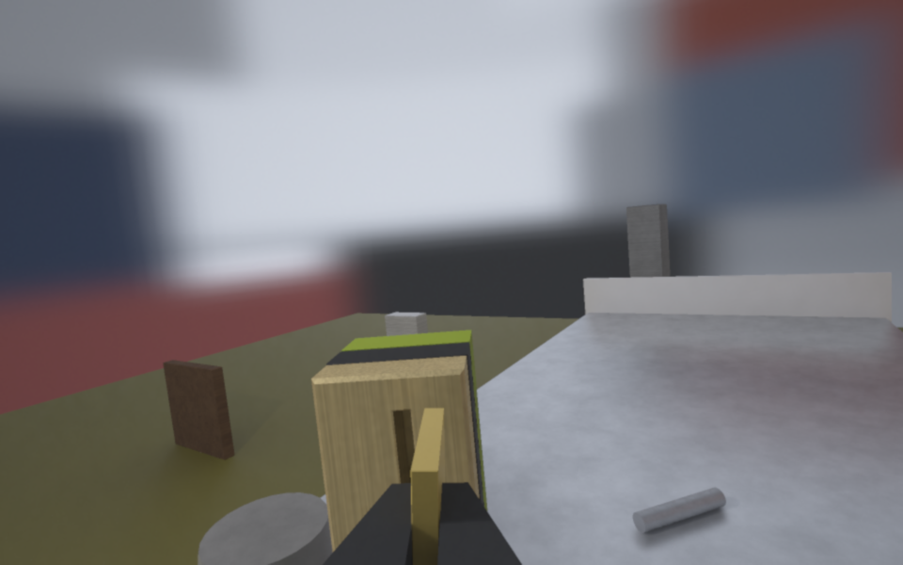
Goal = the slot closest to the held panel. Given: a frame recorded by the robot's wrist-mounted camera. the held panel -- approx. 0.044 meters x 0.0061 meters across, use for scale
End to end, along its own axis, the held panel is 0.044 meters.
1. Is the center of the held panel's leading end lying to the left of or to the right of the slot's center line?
right
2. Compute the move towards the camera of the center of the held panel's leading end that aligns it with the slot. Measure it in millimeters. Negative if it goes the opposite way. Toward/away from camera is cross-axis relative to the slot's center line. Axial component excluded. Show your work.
Leading end at (435, 476), slot at (407, 466)
Gap along the axis ≈ 30.0 mm
Pushed straight in, it lands at (444, 434)
Its miss has a component of 41.1 px nearer to the camera
Scale that way ≈ 2.47 px/mm
Offset = 41.1 / 2.47 = 16.6 mm
Answer: -16.6
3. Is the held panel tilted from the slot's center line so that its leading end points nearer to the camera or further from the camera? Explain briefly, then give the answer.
If it were straight, the held panel would be seen about 30° from end-on
It's seen about 25° from end-on
Its back end leans 30 - 25 = 5° nearer to the camera, so its leading end points further from the camera
Answer: further
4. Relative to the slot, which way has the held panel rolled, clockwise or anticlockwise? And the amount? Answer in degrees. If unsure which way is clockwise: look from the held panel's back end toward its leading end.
clockwise, 4°
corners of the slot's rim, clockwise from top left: (392, 411), (410, 410), (421, 520), (404, 521)
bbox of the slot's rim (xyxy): [392, 410, 421, 521]
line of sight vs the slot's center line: 30°
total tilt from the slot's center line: 6°
